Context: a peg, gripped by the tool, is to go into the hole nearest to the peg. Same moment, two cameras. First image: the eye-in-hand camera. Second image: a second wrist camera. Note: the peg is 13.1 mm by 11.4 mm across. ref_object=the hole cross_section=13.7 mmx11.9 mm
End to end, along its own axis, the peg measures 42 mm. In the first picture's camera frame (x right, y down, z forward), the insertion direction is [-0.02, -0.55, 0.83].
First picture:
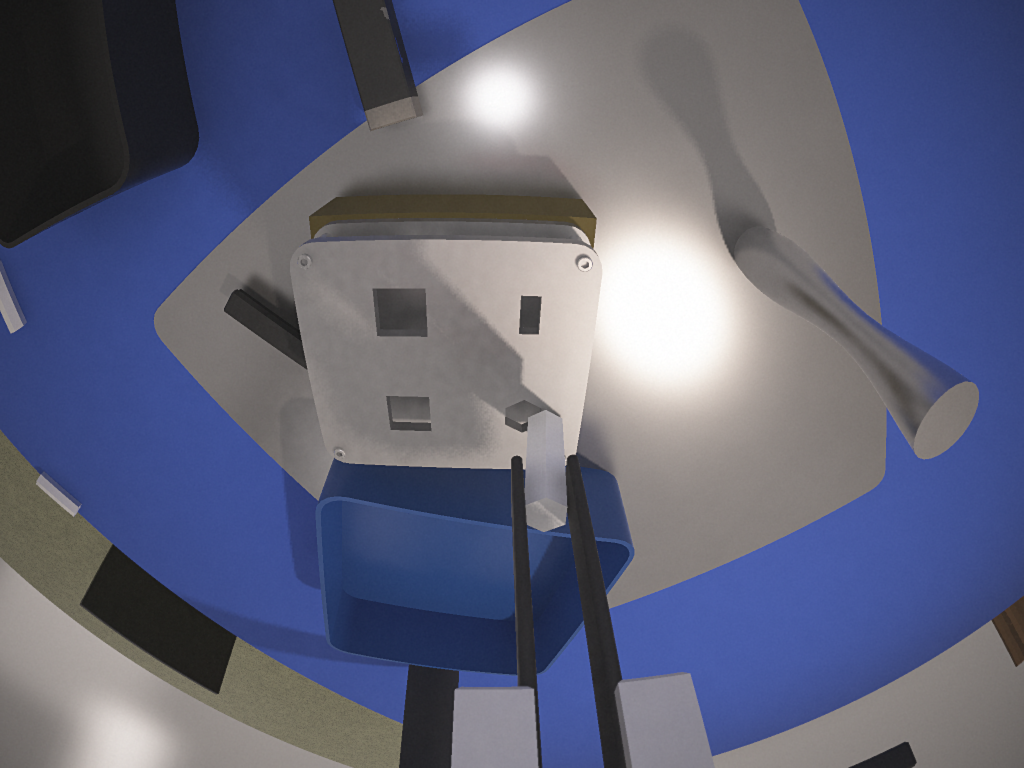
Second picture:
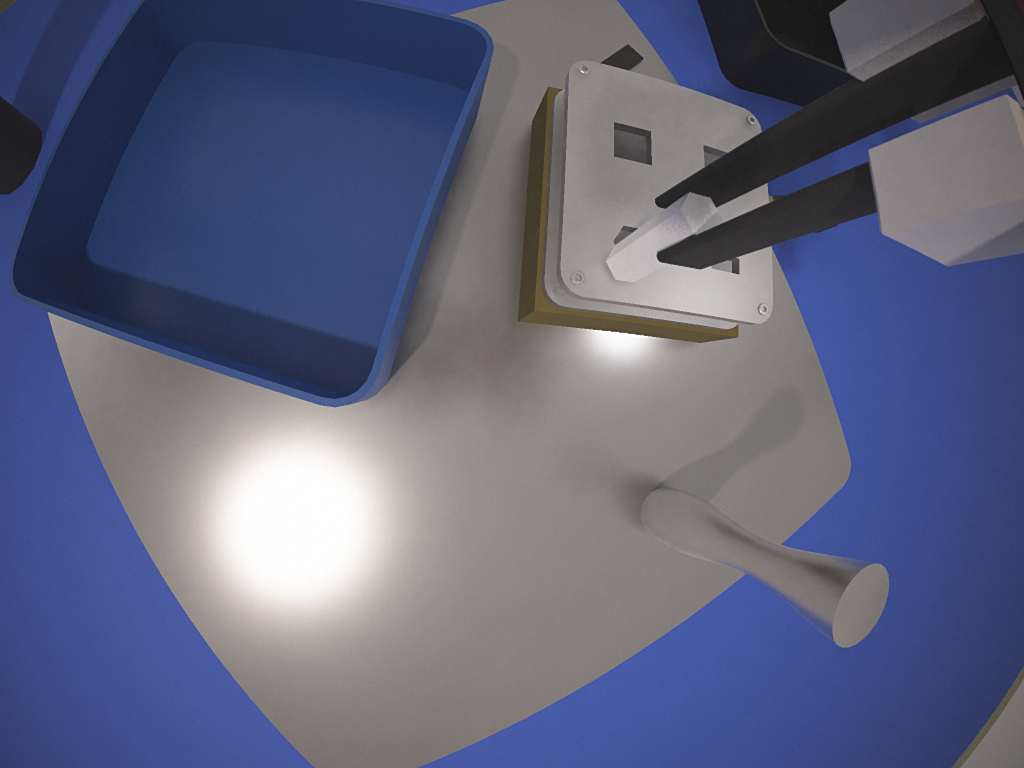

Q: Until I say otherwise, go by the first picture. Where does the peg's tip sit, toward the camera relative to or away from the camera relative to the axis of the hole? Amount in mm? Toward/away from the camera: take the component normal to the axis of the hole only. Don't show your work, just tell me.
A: away, 4.2 mm
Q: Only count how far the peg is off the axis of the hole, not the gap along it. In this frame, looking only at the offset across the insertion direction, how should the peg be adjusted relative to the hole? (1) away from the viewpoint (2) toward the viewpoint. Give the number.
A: 2
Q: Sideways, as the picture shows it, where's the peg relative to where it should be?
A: Too far right
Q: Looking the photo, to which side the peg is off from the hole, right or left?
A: Right
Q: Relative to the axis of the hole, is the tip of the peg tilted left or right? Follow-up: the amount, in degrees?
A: right, 3.9 degrees
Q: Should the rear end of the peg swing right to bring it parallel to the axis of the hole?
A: yes
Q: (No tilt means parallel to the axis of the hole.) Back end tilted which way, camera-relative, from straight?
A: Toward the camera.
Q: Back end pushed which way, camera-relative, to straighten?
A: Away from the camera.
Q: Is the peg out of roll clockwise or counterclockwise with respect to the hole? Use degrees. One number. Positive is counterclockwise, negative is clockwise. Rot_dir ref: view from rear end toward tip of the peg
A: 2.1
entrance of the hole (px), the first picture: (523, 416)
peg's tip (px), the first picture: (544, 426)
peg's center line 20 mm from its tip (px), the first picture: (545, 463)
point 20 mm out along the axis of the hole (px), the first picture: (525, 457)
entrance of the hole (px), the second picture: (632, 244)
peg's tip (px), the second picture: (624, 264)
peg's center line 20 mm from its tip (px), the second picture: (656, 243)
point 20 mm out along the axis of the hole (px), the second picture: (661, 226)
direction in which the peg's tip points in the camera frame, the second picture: [-0.25, 0.08, 0.96]
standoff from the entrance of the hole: 0.8 mm
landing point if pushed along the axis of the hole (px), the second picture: (623, 264)
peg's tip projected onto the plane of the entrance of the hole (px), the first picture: (544, 424)
